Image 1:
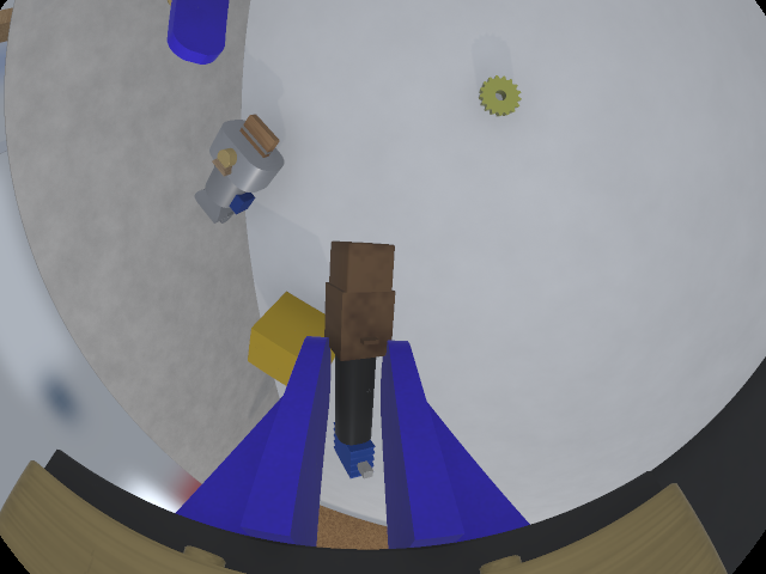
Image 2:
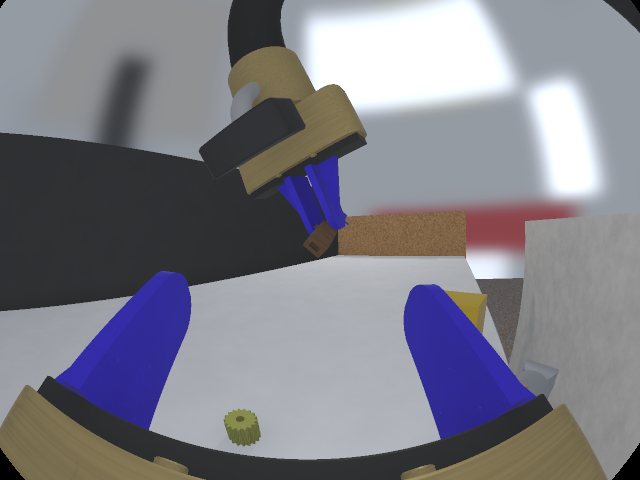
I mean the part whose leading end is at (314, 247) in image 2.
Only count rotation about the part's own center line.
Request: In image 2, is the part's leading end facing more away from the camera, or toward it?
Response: Toward
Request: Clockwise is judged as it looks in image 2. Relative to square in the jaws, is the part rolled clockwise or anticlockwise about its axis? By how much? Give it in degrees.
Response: 22° anticlockwise
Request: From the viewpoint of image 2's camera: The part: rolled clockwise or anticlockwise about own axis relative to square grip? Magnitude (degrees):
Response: 22° anticlockwise
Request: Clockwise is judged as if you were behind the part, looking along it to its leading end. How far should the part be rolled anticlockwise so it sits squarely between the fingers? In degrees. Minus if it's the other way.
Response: 22
